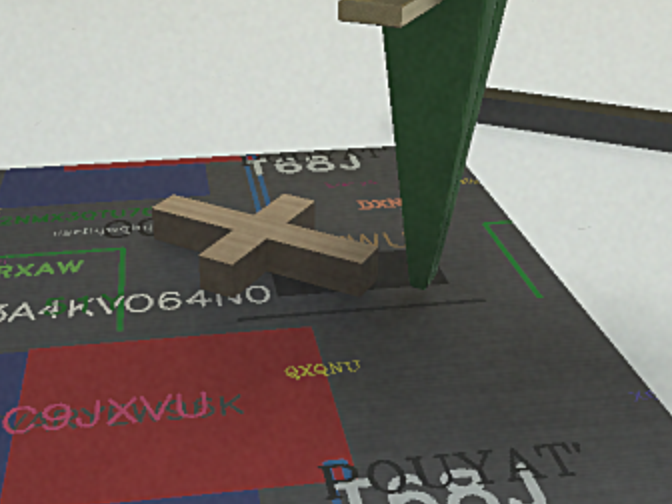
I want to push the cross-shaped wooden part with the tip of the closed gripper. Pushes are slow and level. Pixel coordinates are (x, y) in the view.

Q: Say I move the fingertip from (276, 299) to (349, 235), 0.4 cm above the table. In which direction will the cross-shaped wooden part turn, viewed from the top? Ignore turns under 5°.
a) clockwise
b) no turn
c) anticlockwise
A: c
